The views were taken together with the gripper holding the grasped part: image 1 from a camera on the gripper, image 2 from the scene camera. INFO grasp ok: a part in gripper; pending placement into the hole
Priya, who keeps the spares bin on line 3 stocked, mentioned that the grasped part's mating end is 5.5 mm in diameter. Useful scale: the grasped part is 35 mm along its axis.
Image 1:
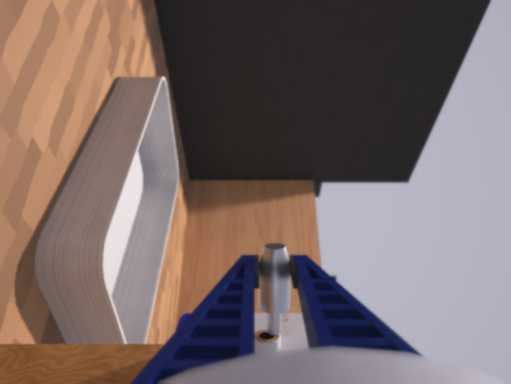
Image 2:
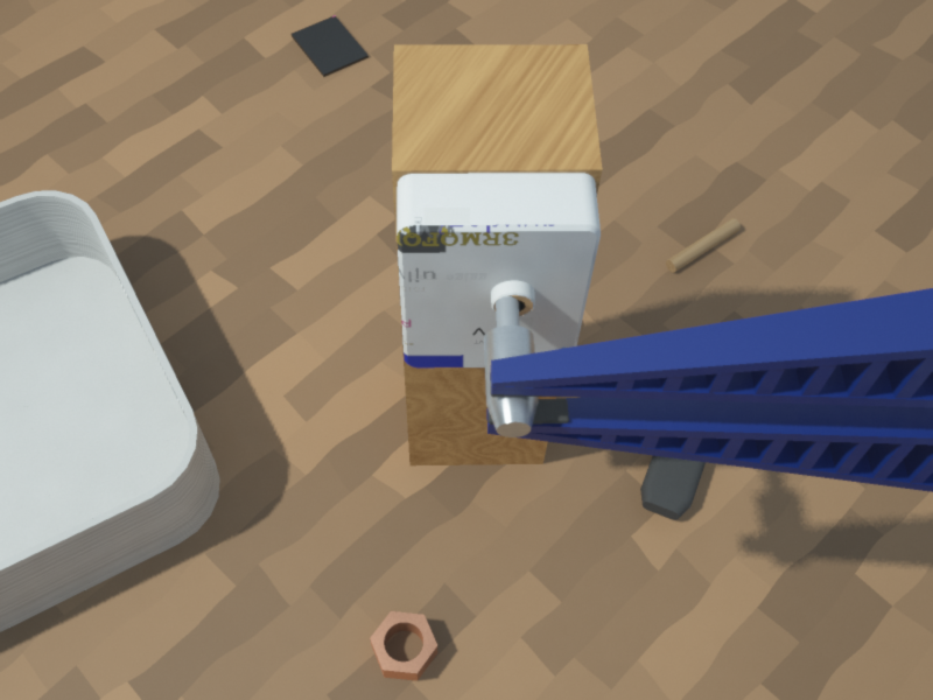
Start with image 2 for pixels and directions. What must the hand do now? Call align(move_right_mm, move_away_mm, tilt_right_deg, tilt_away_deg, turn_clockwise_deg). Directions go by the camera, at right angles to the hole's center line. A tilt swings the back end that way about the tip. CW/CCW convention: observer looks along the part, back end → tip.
align(1.5, 3.0, 0, 0, 0)

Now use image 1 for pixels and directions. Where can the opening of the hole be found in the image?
(266, 335)

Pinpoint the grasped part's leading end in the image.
(274, 333)

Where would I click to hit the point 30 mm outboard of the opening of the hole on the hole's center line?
(267, 261)

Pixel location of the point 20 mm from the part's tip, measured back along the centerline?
(274, 284)

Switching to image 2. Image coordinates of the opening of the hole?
(513, 306)

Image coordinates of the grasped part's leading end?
(506, 300)

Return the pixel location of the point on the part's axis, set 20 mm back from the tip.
(510, 371)

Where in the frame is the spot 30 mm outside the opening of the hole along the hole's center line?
(519, 414)

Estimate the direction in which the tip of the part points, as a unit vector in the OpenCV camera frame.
[-0.02, -0.86, 0.52]

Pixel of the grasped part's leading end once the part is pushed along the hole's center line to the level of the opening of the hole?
(506, 299)

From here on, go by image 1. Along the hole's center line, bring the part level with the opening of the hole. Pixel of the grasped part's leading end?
(274, 333)

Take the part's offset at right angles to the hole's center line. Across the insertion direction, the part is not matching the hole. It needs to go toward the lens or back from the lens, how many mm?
Toward the lens, 1.9 mm.
